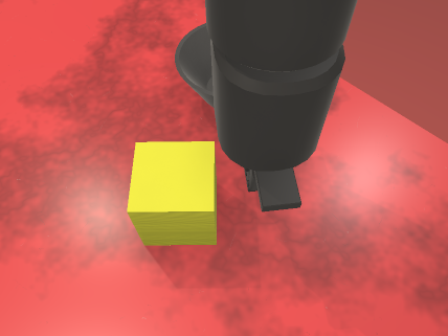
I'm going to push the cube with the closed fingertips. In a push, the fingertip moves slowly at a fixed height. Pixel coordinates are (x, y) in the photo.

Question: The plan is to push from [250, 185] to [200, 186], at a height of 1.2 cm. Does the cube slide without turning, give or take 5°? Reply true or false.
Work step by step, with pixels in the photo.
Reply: In the photo, it goes mostly left.
The center of mass is at [177, 195]. Projected to the push's height, it's at [180, 205].
The push's line passes above the center of mass.
Pushing left, above the center of mass, turns it counterclockwise.
Answer: false
